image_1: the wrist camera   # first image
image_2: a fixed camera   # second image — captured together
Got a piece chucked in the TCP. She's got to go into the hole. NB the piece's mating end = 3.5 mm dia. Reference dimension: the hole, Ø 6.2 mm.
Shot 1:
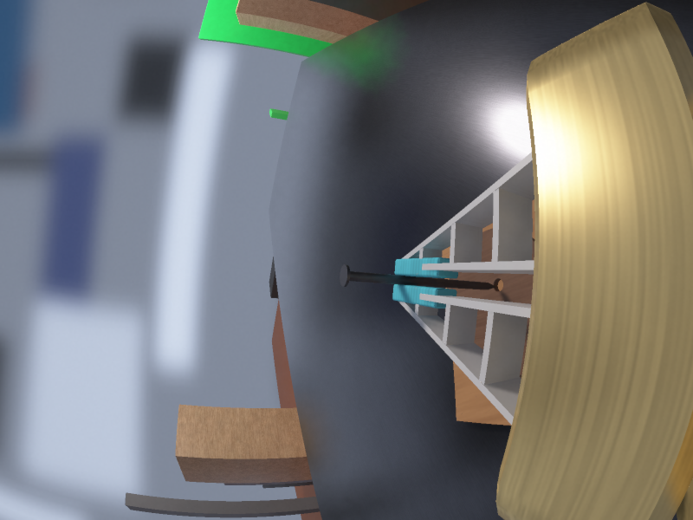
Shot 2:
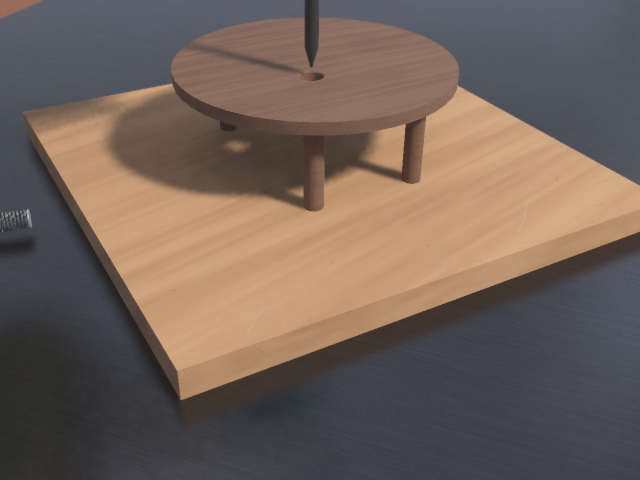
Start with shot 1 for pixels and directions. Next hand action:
It's lined up and straight, so guide it straight in.

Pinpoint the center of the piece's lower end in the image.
(495,286)

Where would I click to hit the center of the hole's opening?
(498,285)

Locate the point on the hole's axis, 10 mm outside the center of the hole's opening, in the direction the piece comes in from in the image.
(483,284)

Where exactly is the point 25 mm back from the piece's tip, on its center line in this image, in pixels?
(455,284)

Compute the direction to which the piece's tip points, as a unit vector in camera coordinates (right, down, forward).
[0.93, 0.09, 0.36]

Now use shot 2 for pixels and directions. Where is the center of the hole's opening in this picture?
(311,75)

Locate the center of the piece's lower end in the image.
(311,67)

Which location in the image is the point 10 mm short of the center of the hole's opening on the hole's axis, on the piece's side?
(311,36)

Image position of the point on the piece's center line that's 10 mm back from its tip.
(311,27)

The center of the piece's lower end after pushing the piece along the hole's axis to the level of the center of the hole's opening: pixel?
(311,74)

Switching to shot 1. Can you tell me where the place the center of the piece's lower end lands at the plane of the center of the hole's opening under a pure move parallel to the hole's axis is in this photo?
(497,286)
